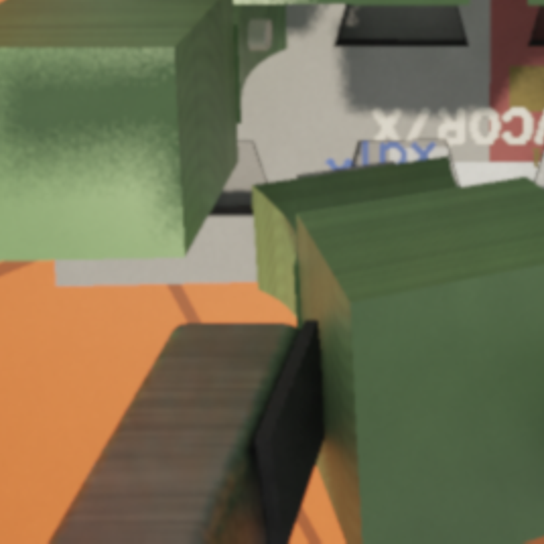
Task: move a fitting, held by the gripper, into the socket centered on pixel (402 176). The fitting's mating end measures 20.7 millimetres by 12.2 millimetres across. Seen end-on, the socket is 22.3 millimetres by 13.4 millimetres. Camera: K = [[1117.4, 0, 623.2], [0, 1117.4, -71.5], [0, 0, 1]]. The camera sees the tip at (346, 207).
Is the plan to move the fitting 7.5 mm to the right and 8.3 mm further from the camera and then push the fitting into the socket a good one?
Not yet. Swing the fitting's tail end 17° to the left and 14° further from the camera, pivoting on its tip. Then make that move, and push it straight in.
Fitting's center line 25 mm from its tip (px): (387, 260)
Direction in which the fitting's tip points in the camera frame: [-0.43, -0.05, 0.90]
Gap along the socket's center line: 32.1 mm
